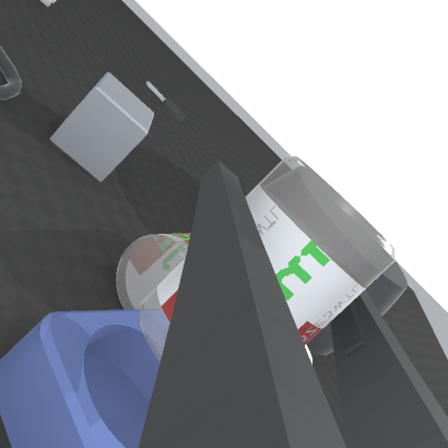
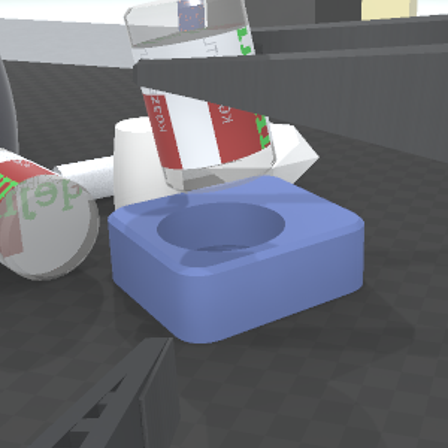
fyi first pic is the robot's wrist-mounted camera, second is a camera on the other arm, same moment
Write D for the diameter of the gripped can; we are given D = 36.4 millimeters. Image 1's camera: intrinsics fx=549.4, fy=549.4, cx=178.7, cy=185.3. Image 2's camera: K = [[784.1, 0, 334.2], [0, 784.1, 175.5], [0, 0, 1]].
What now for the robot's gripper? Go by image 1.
Tilt the gripped can's rear end 5 deg down in the image and 10 deg towards the camera, pivoting on its leading end. Then slide it straight in.
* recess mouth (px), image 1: (144, 389)
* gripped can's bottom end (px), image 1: (185, 355)
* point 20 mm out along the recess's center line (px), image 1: (194, 349)
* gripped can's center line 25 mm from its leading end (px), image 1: (252, 290)
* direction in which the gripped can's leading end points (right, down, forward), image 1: [-0.68, 0.71, 0.15]
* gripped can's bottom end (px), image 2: (222, 175)
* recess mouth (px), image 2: (221, 224)
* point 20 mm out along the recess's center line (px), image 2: (219, 167)
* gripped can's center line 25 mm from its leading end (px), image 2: (205, 100)
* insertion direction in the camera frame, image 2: [-0.01, 0.95, 0.33]
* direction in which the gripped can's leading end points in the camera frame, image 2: [0.18, 0.94, 0.29]
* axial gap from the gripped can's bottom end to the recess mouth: 1.8 cm
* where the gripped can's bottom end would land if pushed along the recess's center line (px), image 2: (224, 226)
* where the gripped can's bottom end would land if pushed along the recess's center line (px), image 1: (141, 391)
